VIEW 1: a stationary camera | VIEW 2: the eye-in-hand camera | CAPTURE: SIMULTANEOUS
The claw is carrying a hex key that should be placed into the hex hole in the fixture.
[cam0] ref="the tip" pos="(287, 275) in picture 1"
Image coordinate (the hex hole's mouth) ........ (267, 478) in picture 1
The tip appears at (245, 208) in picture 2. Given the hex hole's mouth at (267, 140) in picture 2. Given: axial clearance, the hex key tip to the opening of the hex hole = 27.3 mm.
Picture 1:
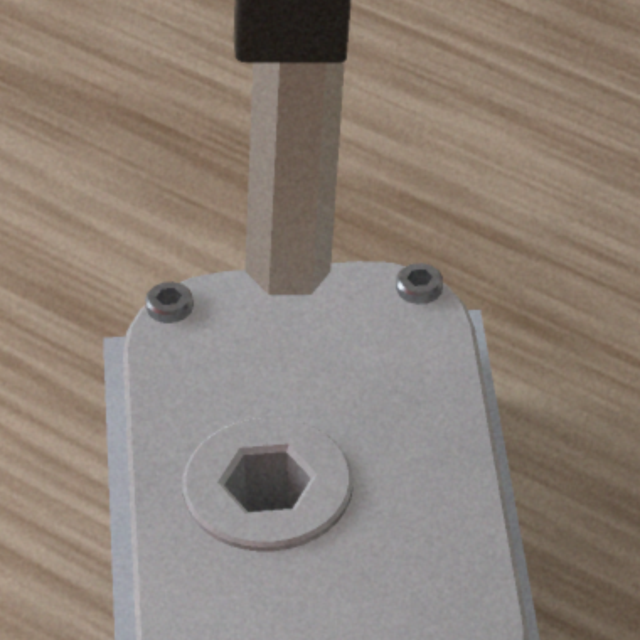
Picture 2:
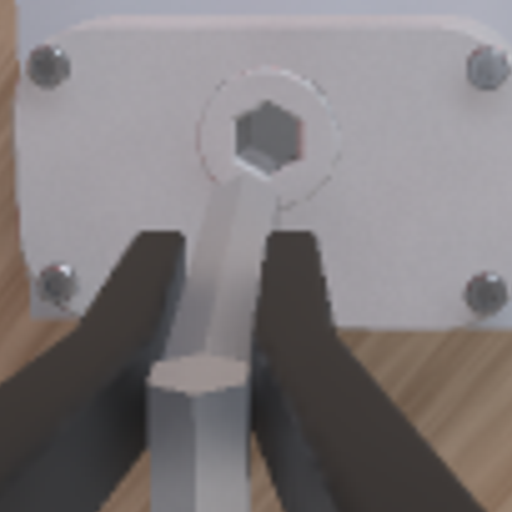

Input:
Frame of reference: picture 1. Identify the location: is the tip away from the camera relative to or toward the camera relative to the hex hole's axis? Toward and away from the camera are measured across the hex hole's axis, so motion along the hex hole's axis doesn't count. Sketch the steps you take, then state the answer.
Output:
Picture 1: tip at (287, 275), hex hole at (267, 478)
Picture 2: tip at (245, 208), hex hole at (267, 140)
Let g be the gap along the axis, d the offset away from picture 1's camera, and s the offset to the right in picture 1
s ≈ 3.0 mm
In picture 1 it looks 19.6 mm out along the axis: 0.65 g + 0.76 d - 0.01 s = 19.6
In picture 2 it looks 6.7 mm out along the axis: 0.23 g - 0.7 d + 0.68 s = 6.7
Solving: g = 27.4 mm, d = 2.4 mm
=> away
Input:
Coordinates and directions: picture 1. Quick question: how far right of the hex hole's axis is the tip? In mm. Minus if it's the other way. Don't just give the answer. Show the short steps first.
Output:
Tip at (287, 275), hex hole at (267, 478)
Gap along the axis ≈ 27.3 mm
Pushed straight in, it lands at (295, 459)
Its miss has a component of 29.0 px right
Scale that way ≈ 9.52 px/mm
Offset = 29.0 / 9.52 = 3.0 mm
=> 3.0
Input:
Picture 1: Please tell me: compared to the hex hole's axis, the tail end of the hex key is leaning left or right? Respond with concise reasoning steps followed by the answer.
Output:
Tip at (287, 275)
20 mm back along its center line: (296, 103)
If it were straight, that would be at (281, 120)
The difference has a component of 16.9 px right
At about 10.9 px/mm, that's 16.9 / 10.9 = 1.6 mm
Its tail end leans asin(1.6 / 20) = 5° that way, so its tip points left
=> right
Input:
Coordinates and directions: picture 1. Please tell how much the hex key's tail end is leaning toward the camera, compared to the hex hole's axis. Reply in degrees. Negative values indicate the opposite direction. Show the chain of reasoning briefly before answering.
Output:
If it were straight, the hex key would be seen about 45° from end-on
It's seen about 53° from end-on
Its tail end leans 53 - 45 = 8° away from the camera, so its tip points toward the camera
=> -8
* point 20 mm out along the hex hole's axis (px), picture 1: (260, 347)
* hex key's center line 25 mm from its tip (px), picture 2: (230, 280)
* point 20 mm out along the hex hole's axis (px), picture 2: (236, 168)
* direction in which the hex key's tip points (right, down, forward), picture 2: [0.00, -0.26, 0.96]
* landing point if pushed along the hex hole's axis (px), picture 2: (285, 165)
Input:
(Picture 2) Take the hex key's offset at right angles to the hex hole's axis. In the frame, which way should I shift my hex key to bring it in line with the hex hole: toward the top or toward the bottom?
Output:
top
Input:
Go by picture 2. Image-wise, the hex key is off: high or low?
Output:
Low
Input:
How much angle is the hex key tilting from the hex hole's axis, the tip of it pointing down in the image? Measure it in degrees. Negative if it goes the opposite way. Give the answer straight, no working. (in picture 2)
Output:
-5
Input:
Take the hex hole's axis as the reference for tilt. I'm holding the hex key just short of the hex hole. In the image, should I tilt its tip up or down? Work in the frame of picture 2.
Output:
Down
